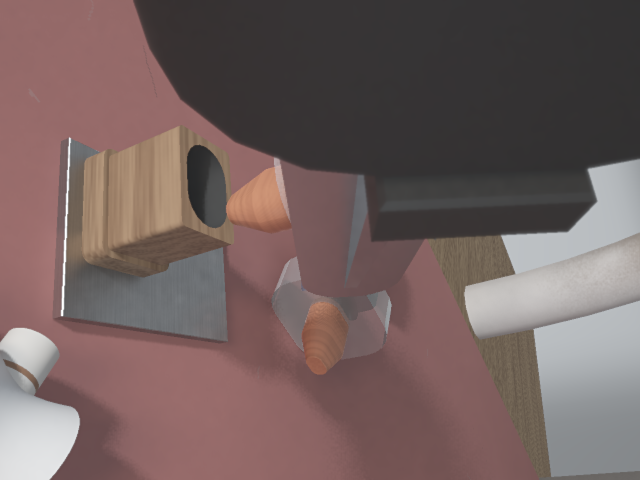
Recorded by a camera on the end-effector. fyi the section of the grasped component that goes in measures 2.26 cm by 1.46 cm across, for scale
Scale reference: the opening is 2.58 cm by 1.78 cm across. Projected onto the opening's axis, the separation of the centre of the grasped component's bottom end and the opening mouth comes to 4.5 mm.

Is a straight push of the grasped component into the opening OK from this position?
No. Swing the grasped component's rear end 4° up in the image and 5° towards the camera, pivoting on its tip. Twist it 37° counterclockwise, as seen from its rear end. Move the grasped component 9 mm up in the image and 2 mm towards the camera. Then guide it straight in.

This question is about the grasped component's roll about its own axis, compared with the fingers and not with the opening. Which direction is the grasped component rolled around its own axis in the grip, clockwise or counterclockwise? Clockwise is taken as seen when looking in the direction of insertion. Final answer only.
clockwise

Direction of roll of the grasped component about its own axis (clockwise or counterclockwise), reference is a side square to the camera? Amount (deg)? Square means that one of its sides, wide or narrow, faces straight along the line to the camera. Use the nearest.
27° counterclockwise

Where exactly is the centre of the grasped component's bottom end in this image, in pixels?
(234, 209)

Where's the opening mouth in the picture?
(207, 186)

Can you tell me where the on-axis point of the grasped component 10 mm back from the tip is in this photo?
(264, 202)

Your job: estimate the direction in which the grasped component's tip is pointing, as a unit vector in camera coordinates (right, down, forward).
[-0.92, 0.19, 0.34]

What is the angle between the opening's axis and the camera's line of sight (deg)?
56

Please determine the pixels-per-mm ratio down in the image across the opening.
3.5

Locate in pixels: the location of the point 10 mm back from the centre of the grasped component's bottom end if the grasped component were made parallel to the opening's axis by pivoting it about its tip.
(262, 200)

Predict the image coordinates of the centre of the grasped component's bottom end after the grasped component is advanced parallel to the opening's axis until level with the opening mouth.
(222, 213)

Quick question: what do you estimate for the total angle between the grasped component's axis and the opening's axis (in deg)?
6
